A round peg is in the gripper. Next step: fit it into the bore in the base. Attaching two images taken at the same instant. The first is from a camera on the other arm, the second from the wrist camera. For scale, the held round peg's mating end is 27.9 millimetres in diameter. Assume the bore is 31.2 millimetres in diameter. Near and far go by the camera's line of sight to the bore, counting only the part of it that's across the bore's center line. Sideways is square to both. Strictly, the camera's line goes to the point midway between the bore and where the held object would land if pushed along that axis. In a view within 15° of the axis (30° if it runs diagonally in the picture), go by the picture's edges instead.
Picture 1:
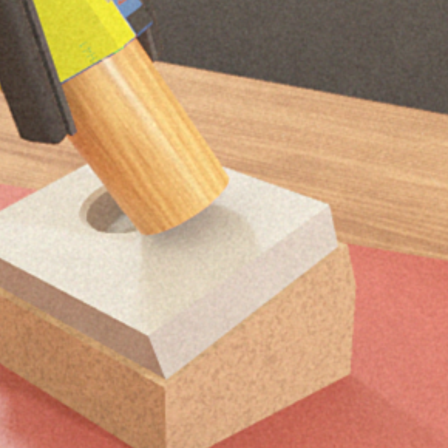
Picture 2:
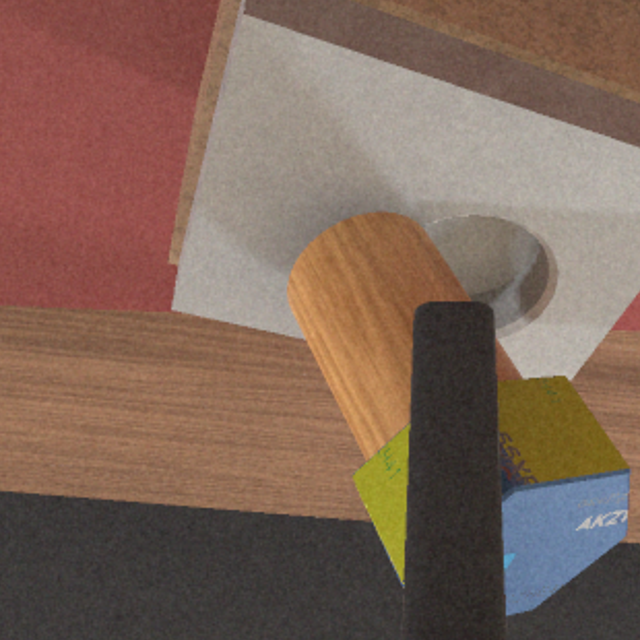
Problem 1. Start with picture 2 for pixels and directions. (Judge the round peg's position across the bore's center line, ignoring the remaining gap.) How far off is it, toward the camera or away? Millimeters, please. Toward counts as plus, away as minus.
+8.5 mm

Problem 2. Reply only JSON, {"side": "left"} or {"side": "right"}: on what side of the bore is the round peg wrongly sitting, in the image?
{"side": "left"}

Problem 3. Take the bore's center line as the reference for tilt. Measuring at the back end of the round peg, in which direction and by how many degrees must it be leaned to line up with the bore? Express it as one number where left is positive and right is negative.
+21°
